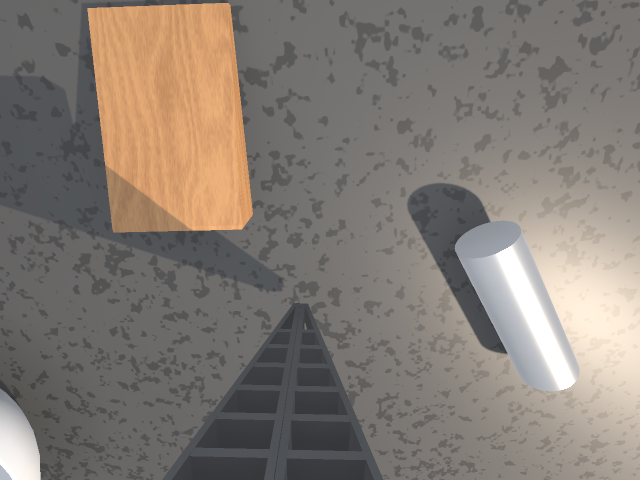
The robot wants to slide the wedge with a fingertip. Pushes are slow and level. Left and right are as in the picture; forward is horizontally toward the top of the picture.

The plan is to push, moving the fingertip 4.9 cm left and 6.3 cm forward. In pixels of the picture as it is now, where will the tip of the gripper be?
(189, 190)

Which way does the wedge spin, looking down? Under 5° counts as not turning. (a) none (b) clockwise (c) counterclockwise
a

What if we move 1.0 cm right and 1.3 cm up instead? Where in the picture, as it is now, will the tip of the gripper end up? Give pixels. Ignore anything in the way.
(319, 325)

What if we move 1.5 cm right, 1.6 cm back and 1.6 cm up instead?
(330, 356)

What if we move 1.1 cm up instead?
(299, 322)

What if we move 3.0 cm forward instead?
(299, 258)
